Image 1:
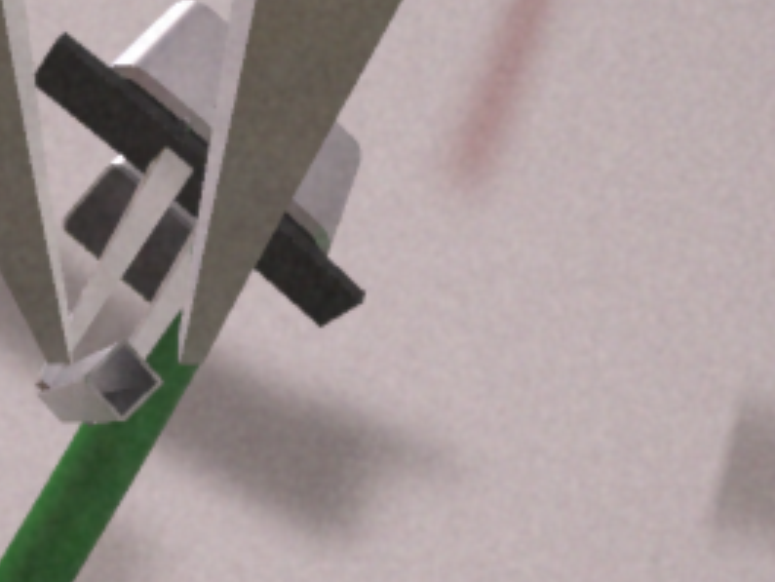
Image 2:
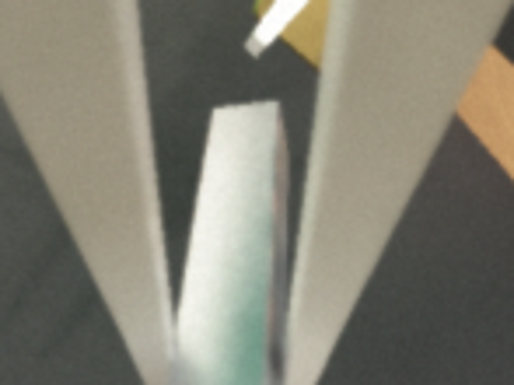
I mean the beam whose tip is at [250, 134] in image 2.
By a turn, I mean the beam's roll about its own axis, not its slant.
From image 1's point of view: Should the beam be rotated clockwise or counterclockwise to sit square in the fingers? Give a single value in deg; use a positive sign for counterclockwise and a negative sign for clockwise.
+11
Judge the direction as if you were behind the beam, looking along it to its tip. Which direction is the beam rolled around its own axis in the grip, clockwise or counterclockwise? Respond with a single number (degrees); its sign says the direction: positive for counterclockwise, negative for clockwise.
+11
